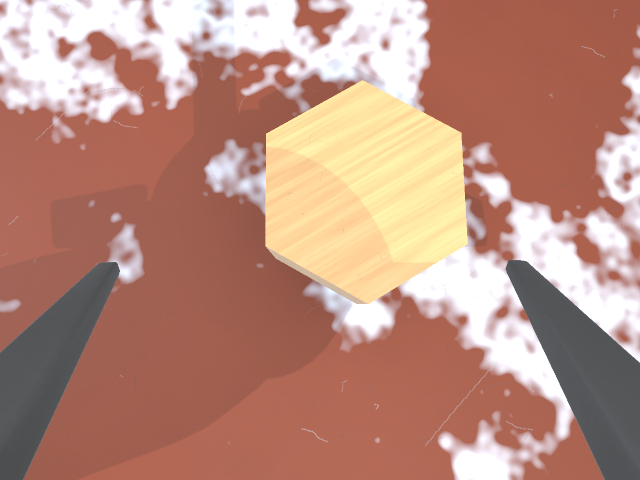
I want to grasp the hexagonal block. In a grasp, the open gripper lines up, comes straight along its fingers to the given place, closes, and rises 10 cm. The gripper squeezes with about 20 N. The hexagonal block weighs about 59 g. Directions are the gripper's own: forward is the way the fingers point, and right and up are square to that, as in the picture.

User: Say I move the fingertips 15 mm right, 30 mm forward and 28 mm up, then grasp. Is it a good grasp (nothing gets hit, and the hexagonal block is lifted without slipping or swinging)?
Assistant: No
